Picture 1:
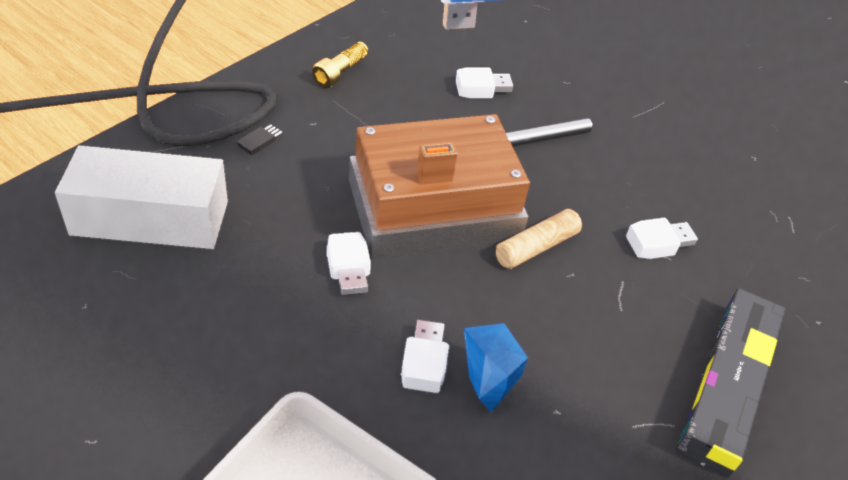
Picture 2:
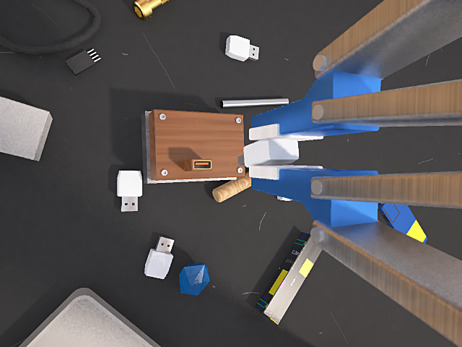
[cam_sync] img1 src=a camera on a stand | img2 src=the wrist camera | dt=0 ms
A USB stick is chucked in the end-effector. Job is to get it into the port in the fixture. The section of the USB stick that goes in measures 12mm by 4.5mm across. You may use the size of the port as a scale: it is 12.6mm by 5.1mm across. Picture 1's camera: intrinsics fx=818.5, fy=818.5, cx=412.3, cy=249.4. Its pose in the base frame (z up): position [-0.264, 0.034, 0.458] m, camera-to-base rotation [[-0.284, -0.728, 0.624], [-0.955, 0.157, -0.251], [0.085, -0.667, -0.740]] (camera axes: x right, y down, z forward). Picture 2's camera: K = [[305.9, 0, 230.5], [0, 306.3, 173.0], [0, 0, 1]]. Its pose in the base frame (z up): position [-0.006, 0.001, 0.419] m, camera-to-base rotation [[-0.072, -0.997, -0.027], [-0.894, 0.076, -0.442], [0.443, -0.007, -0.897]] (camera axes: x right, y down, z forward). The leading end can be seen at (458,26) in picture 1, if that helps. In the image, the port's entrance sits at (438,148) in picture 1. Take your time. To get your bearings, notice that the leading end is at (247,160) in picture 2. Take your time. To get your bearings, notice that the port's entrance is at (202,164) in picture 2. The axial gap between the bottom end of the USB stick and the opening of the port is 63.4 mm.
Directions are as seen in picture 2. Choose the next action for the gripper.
Tilt the USB stick's back end 6 degrees down in the image, pivoting on its leading end. Move the USB stick 1.0 mm towards the camera. Then guide it straight in.

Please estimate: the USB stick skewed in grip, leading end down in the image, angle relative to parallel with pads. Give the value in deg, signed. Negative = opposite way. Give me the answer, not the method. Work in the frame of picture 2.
9

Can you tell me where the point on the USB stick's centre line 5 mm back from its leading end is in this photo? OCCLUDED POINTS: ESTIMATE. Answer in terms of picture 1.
(459,14)

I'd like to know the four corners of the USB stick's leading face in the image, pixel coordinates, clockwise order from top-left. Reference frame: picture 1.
(442,24), (471,22), (474,27), (445,29)

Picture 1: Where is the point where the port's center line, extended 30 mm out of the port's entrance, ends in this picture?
(446,94)

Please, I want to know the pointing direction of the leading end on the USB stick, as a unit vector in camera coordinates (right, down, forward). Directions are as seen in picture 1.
[-0.06, 0.74, 0.67]

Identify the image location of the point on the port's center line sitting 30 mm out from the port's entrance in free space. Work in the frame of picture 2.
(219,163)

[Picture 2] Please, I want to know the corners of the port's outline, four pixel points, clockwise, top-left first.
(193,161), (210,161), (210,168), (194,168)

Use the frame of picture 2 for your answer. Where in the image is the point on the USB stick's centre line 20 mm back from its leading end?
(268,154)

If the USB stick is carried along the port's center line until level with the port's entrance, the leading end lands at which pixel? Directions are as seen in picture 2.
(203,164)

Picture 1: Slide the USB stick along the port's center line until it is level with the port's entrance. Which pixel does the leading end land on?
(440,148)
